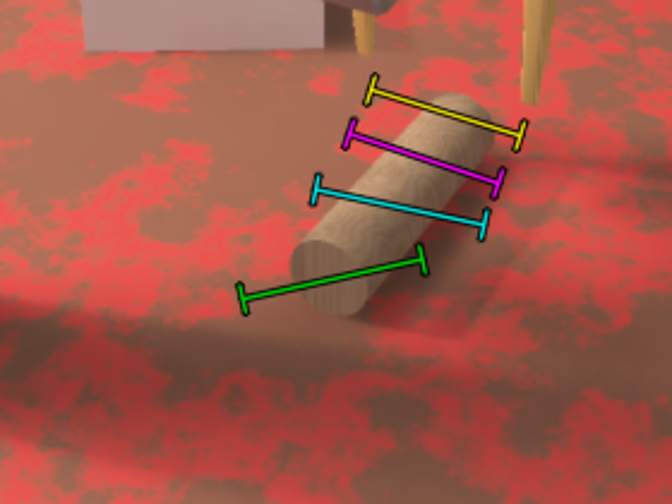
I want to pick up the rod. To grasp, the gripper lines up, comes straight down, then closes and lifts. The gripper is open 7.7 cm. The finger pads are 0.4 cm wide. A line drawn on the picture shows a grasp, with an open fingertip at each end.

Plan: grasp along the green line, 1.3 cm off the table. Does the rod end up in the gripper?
No
